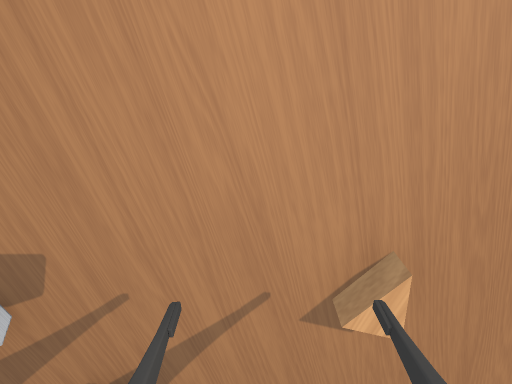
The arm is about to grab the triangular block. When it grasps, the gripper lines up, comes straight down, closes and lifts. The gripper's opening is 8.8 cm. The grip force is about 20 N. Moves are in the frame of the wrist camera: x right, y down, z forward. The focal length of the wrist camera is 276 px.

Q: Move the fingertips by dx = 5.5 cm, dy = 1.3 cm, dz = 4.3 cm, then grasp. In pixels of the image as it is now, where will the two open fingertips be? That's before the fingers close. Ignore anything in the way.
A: [289, 297] and [431, 296]

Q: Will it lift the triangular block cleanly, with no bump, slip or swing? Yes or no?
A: Yes
